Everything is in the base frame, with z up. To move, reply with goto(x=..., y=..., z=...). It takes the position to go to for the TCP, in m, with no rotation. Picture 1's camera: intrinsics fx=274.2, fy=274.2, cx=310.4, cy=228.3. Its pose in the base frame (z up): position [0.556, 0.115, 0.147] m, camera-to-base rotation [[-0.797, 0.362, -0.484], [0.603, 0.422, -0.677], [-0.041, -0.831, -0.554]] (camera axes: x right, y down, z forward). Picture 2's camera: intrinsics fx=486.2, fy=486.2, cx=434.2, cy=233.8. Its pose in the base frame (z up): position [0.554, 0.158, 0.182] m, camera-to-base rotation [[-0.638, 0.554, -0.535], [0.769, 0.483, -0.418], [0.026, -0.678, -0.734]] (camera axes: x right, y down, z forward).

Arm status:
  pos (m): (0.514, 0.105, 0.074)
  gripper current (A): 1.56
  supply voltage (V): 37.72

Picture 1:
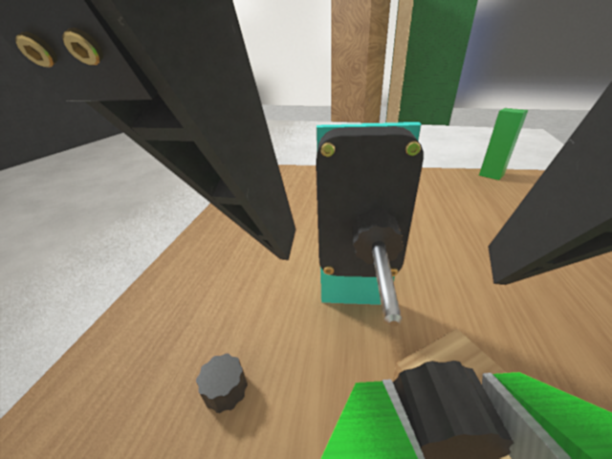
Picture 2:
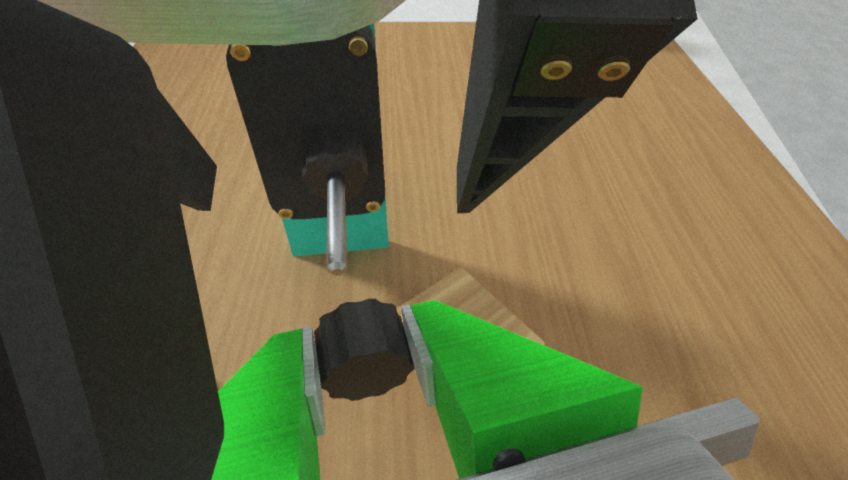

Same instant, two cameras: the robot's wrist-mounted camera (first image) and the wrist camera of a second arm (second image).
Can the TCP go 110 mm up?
goto(x=0.514, y=0.105, z=0.184)

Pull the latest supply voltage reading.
37.72 V
